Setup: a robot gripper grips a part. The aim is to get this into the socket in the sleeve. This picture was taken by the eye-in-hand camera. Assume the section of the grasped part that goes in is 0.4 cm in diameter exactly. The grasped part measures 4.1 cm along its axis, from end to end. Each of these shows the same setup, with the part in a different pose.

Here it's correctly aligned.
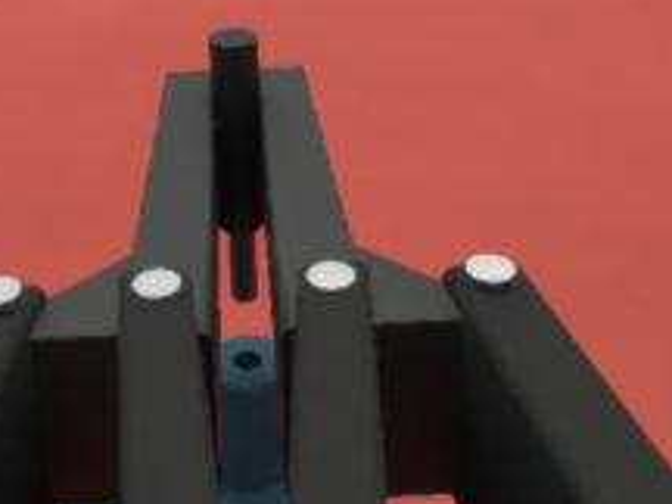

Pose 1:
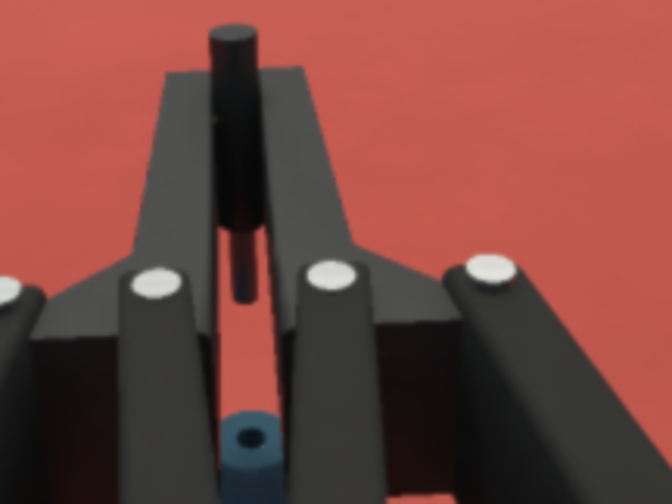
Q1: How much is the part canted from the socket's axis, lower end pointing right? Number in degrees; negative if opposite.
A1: 0.1
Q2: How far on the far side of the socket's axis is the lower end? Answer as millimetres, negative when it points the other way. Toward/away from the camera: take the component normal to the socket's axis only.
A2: 3
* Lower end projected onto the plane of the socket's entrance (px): (250, 422)

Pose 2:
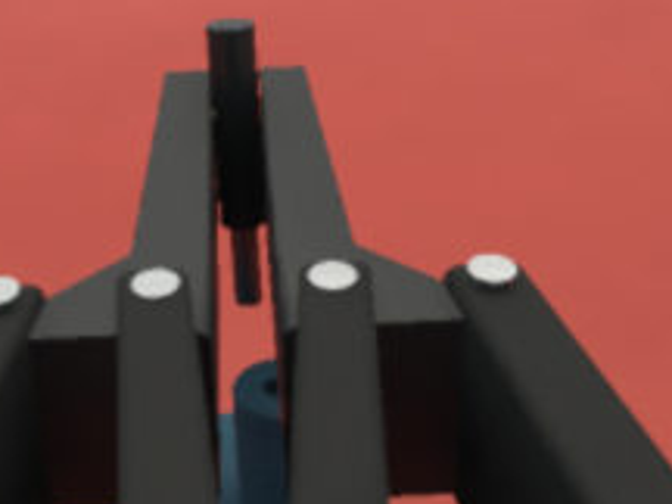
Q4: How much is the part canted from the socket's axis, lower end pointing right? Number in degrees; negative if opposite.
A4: 1.4
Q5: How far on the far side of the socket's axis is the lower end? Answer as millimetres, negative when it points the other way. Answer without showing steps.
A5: 10
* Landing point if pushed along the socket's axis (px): (250, 344)

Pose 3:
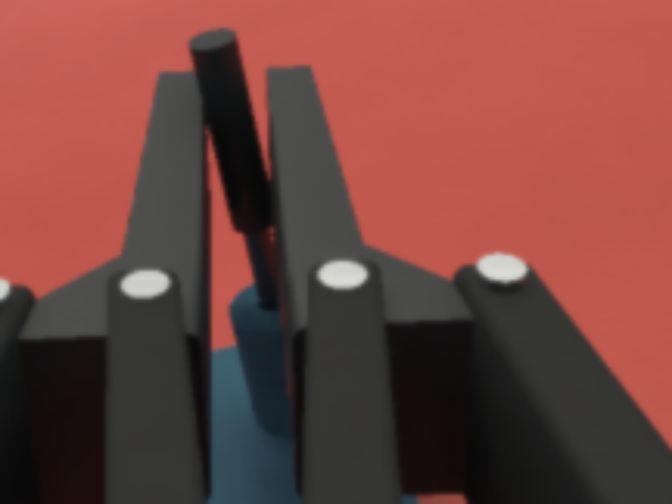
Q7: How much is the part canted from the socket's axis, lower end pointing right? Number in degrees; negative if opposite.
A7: 0.0
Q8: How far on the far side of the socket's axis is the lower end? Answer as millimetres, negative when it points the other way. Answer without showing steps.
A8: 0
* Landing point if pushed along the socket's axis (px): (272, 301)

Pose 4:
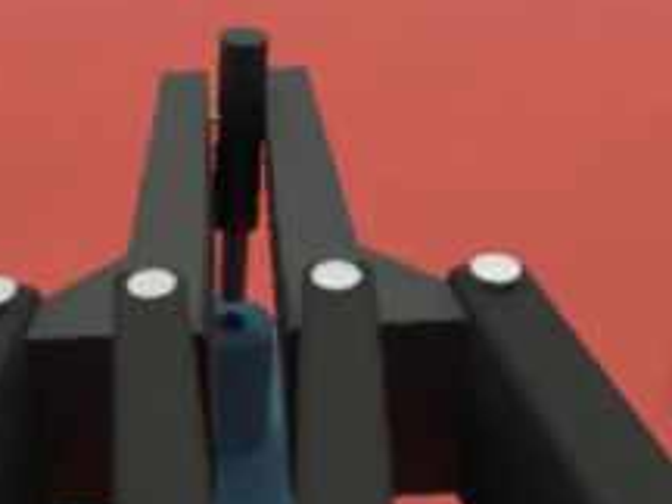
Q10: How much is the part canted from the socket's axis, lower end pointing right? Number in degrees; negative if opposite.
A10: 0.0
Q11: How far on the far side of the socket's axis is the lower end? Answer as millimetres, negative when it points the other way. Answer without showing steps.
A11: 0
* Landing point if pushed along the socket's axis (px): (231, 320)

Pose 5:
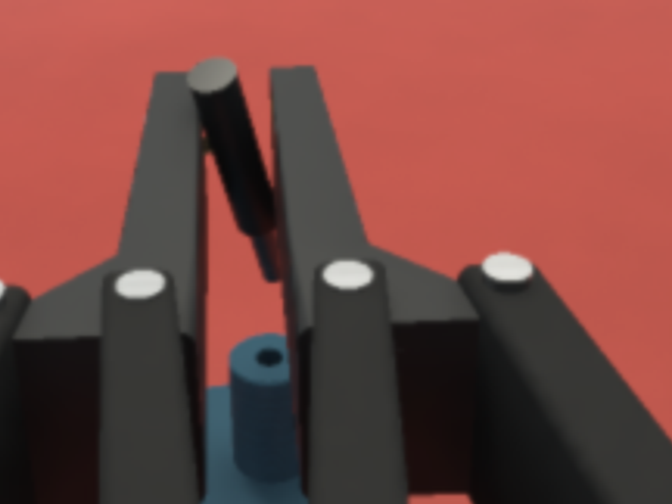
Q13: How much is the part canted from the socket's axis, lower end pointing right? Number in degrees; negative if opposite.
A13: 10.3
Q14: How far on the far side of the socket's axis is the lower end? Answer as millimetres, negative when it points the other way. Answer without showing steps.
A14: -2
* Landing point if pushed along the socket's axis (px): (277, 364)

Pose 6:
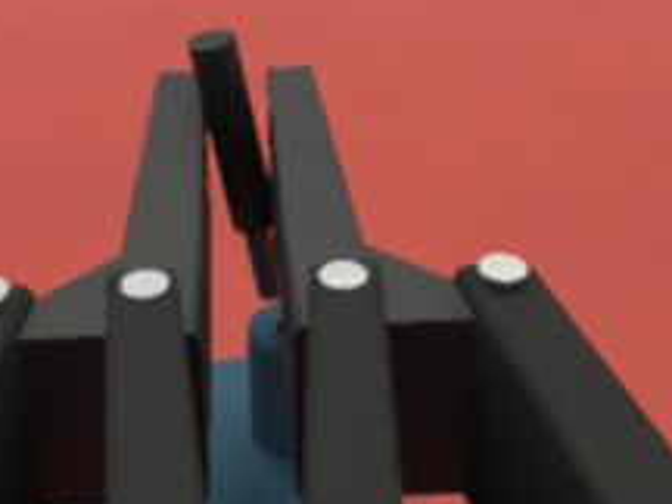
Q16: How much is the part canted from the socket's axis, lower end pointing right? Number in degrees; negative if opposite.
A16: 9.7
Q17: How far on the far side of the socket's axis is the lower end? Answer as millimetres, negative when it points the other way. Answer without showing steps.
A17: 0
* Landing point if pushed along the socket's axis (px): (272, 325)

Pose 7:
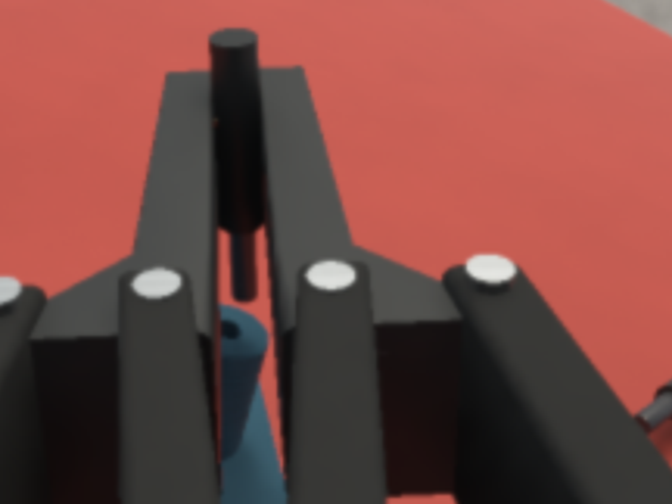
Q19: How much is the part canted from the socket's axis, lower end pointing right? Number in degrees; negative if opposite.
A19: 14.5
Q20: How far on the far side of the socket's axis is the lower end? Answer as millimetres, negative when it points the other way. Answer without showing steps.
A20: 0
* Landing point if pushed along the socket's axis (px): (235, 331)
